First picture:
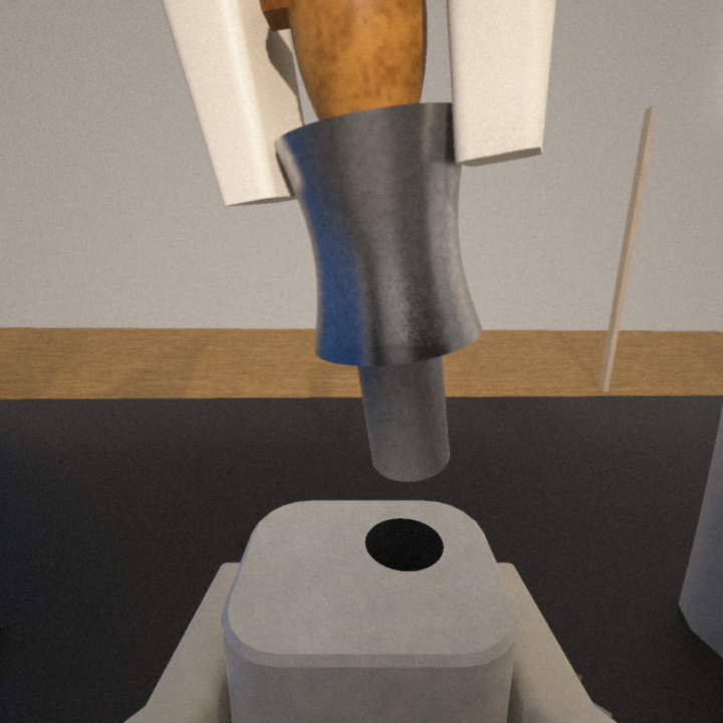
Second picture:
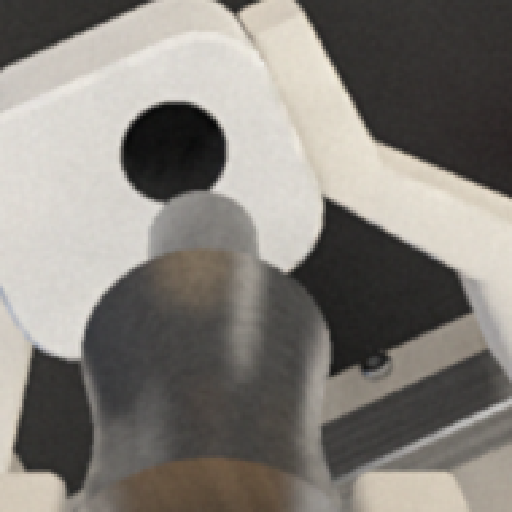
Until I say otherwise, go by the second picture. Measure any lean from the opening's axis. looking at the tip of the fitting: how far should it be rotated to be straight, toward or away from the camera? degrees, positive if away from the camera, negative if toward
+6.6°

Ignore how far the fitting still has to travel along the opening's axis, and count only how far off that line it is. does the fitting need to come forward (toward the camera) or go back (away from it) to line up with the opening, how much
forward, 3.0 mm

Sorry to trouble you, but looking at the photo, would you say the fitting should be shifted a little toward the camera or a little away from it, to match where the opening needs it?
toward

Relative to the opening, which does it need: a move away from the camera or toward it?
toward

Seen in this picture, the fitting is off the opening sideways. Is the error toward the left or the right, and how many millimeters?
Toward the right, 0.7 mm

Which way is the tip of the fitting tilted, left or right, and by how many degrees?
Right, 7.2 degrees
